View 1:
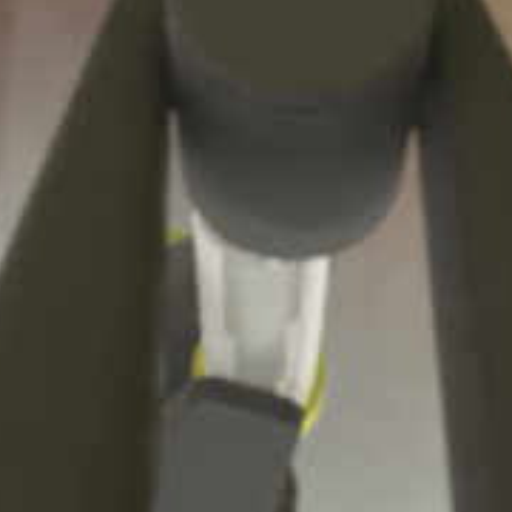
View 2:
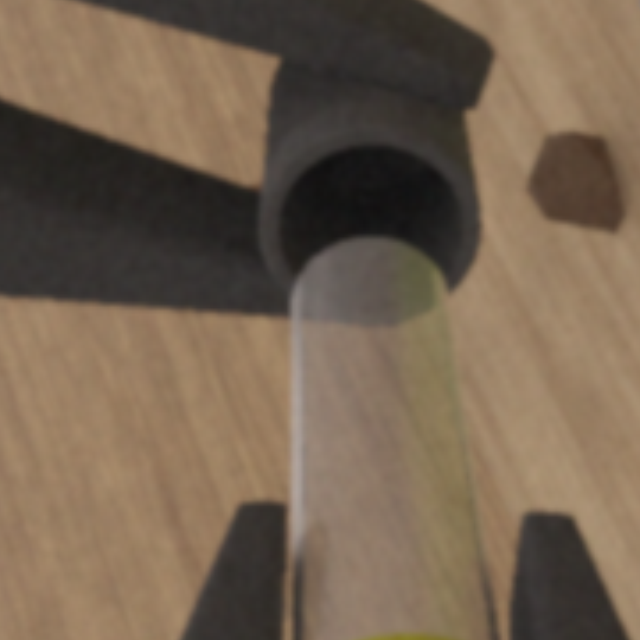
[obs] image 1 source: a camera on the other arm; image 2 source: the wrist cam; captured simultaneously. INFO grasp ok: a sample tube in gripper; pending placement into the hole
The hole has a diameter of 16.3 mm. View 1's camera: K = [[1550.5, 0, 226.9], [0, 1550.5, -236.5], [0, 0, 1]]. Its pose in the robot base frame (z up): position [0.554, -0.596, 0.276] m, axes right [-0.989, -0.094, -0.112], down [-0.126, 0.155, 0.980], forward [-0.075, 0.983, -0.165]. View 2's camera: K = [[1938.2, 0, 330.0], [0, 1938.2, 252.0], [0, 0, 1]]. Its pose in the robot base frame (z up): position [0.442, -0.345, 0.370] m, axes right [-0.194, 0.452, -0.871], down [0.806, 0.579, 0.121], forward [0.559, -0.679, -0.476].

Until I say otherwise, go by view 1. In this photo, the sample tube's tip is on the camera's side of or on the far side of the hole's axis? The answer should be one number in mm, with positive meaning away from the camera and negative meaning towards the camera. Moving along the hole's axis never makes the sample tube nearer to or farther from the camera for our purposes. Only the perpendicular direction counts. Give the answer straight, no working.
0.2

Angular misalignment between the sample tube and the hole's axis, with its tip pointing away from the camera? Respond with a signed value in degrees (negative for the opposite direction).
-1

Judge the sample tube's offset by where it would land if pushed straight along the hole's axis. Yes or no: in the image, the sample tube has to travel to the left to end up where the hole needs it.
No

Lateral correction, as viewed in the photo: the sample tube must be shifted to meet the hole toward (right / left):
Right
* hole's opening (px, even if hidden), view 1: (291, 152)
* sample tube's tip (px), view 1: (263, 191)
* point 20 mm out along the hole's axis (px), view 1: (287, 240)
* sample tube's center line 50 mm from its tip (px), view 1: (259, 358)
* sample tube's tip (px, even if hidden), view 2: (369, 302)
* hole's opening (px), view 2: (370, 230)
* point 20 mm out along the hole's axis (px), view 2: (375, 339)
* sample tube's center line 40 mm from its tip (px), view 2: (392, 589)
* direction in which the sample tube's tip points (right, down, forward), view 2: [-0.02, -0.45, 0.90]
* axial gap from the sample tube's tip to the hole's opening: 9.2 mm
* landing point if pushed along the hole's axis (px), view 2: (367, 254)
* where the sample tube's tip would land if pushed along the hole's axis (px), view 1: (264, 148)
